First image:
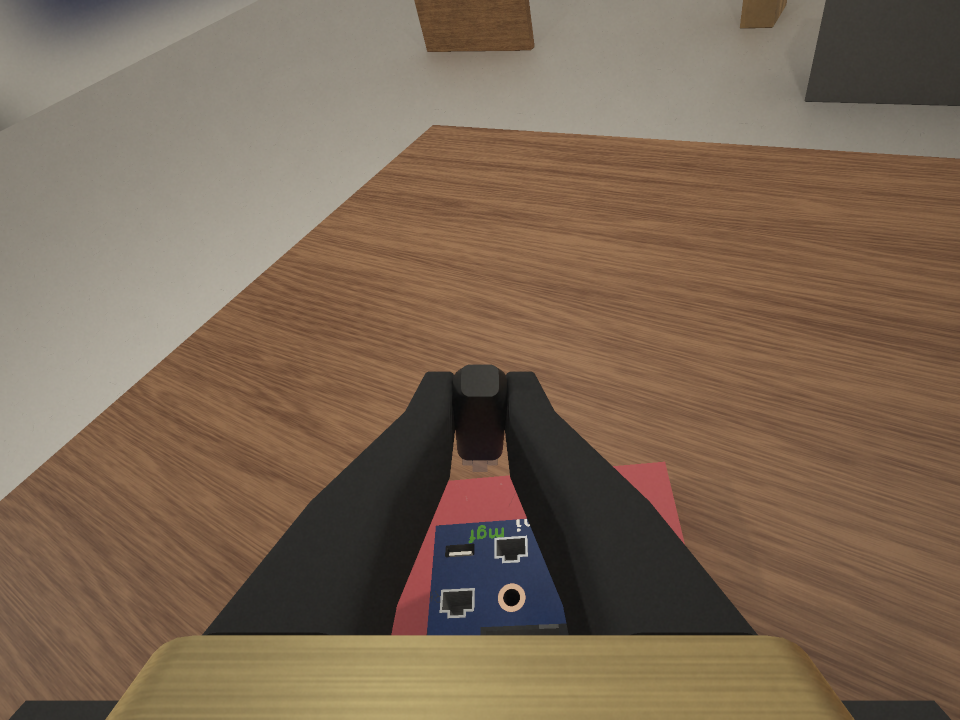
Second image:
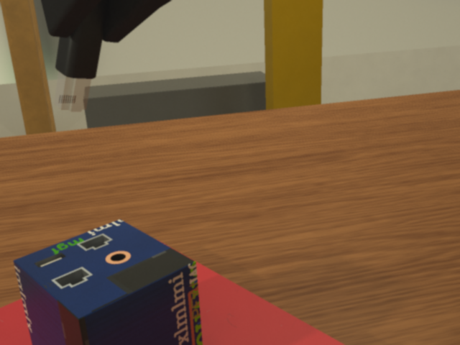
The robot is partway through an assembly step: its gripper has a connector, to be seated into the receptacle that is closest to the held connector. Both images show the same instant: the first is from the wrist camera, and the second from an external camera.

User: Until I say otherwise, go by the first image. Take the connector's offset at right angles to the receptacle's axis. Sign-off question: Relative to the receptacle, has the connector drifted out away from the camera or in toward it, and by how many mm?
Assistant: Out away from the camera, 3.0 mm

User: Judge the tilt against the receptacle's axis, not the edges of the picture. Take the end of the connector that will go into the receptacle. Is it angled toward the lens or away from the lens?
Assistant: Away from the lens

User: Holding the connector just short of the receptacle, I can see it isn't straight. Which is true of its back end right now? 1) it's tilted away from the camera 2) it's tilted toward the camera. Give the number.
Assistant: 2

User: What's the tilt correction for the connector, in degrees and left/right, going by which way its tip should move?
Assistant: 6.7° right
